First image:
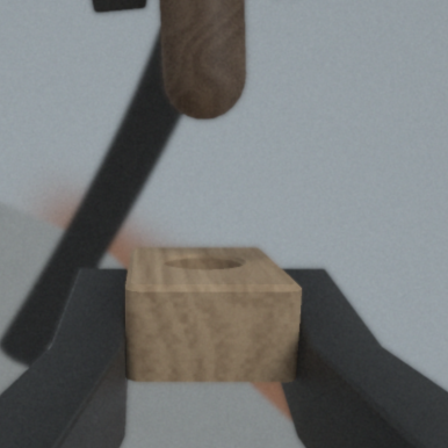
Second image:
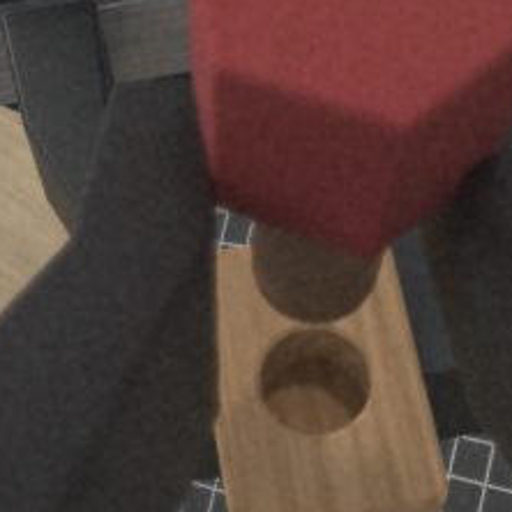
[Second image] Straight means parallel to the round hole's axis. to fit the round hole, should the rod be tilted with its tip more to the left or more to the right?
right
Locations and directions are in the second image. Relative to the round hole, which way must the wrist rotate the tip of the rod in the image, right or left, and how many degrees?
Right, 4 degrees
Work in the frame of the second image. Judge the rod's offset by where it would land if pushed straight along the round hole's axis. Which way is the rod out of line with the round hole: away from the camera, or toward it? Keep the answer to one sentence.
It is out of line away from the camera.
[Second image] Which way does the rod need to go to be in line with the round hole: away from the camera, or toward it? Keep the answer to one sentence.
It needs to go toward the camera.
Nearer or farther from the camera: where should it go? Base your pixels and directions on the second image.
nearer
